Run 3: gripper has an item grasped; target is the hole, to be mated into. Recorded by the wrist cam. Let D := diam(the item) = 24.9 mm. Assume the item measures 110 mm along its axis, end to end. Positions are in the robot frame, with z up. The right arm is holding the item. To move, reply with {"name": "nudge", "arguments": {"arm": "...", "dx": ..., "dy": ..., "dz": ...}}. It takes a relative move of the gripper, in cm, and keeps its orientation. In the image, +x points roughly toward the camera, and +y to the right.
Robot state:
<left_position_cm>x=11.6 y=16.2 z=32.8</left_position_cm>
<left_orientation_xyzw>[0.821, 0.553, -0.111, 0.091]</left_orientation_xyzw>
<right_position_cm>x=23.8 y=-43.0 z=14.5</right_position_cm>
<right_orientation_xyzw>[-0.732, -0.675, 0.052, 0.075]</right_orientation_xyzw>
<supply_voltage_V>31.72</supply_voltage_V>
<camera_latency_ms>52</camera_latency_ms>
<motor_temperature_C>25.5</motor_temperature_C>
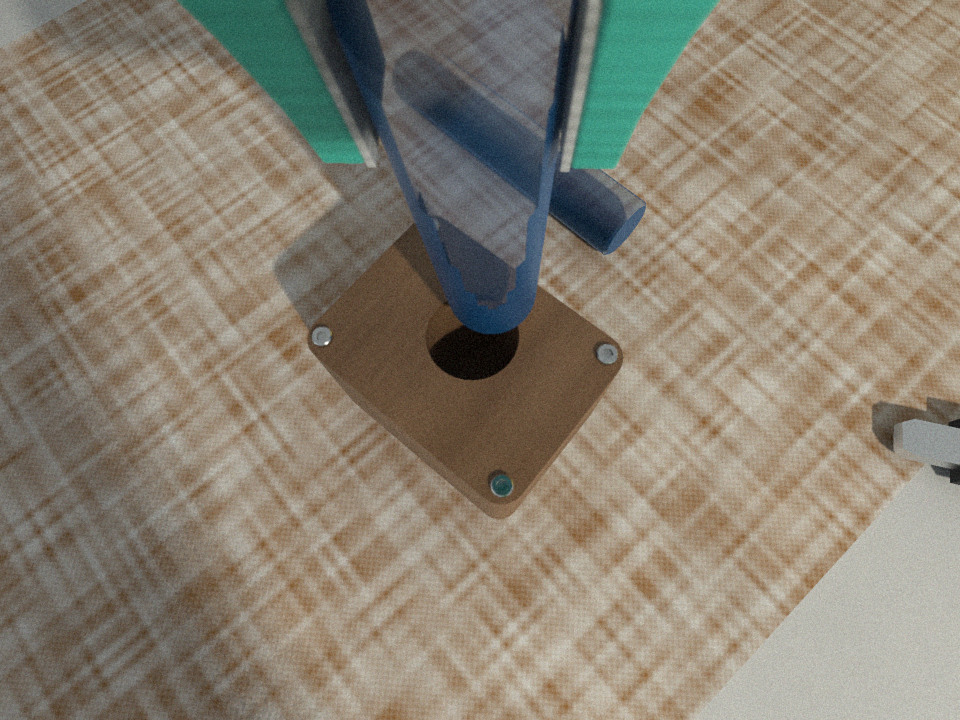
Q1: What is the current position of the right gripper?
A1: x=23.8 y=-43.0 z=14.5
